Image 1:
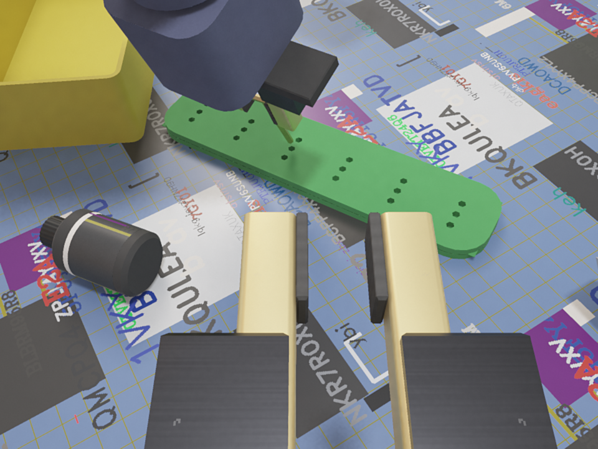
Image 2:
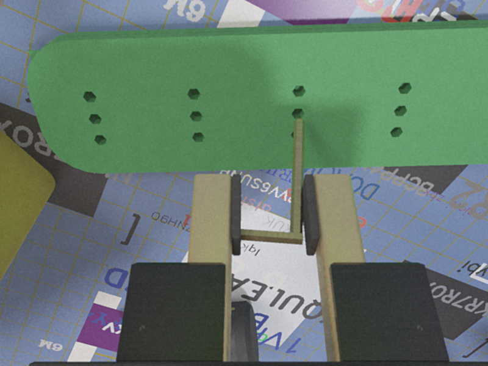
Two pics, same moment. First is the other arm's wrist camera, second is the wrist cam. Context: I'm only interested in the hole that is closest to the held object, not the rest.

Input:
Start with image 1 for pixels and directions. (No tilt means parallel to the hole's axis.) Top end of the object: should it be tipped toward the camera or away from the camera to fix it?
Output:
away

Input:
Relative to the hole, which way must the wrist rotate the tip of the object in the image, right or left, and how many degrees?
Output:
Left, 16 degrees
